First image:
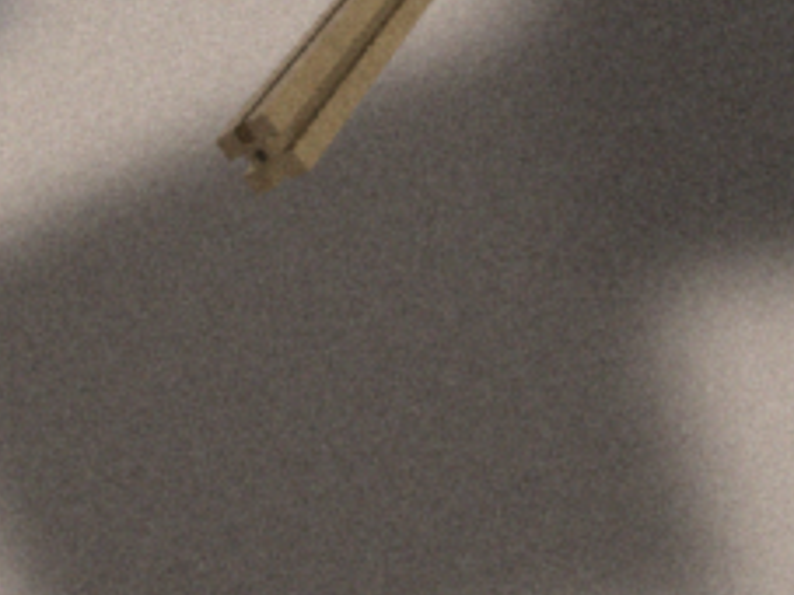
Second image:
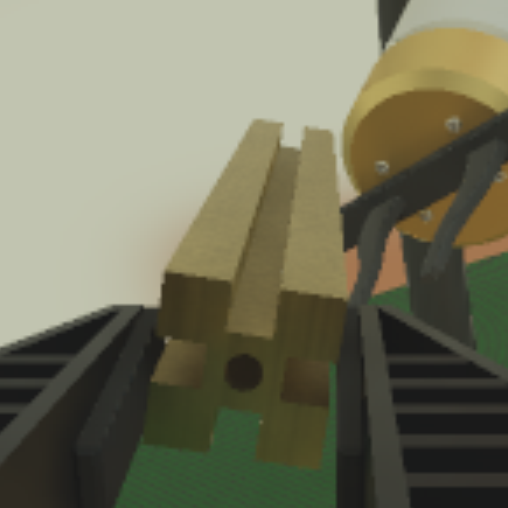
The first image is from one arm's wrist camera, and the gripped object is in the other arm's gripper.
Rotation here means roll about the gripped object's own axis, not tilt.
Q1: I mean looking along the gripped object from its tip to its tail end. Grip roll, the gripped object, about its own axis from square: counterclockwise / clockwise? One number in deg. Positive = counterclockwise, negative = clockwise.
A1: 9
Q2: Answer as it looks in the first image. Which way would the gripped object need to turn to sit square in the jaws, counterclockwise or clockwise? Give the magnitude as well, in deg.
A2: clockwise, 9 degrees
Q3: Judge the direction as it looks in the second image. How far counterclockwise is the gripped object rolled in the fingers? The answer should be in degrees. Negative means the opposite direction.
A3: -9
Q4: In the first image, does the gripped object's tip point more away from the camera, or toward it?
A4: toward
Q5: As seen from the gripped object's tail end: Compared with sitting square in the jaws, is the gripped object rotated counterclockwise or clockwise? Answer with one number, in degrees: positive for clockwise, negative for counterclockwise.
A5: 9
